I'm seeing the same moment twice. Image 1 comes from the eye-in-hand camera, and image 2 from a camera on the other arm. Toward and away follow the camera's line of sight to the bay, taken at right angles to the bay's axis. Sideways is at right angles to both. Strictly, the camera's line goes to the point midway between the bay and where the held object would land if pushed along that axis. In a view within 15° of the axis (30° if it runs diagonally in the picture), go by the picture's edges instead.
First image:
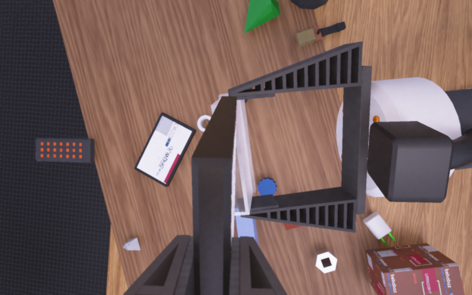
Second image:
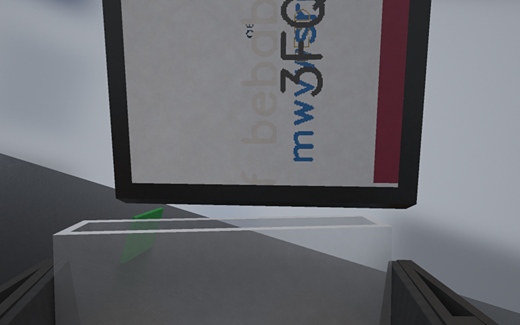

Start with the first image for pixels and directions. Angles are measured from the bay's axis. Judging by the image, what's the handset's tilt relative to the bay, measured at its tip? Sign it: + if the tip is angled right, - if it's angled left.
-6°

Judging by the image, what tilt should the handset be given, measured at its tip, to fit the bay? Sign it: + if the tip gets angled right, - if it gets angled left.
6°
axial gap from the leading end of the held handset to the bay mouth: 4 mm
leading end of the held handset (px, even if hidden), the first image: (228, 153)
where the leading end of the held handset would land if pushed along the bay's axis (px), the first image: (229, 150)
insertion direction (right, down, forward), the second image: [0.01, 1.00, 0.04]
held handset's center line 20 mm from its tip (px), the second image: (262, 112)
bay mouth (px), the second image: (229, 223)

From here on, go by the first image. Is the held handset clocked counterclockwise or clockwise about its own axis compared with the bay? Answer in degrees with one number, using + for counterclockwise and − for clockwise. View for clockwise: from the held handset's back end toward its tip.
-9
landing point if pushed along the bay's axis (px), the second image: (262, 223)
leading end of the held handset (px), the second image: (262, 203)
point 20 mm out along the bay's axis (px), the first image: (225, 176)

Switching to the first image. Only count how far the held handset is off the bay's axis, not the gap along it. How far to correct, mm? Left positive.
-3 mm

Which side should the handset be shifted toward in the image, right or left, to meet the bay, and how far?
Right, 3 mm
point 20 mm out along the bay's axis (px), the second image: (228, 133)

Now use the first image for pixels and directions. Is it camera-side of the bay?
Yes.

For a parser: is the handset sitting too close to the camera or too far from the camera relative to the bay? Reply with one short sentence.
It is too close to the camera.
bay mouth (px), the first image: (231, 162)

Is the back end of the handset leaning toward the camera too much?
Yes
